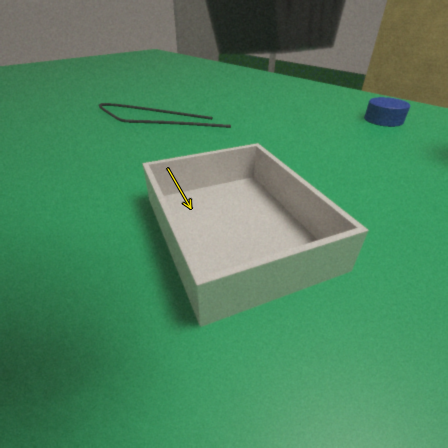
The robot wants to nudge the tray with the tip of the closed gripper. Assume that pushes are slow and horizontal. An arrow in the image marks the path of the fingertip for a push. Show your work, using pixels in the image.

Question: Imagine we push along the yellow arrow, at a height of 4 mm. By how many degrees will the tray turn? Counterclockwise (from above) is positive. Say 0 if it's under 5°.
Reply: Center of mass: (236, 218)
Path: (167, 168) to (190, 208)
Looking along the push, its line passes 24 mm right of the center of mass.
Pushing on the right turns it counterclockwise.
Answer: 12
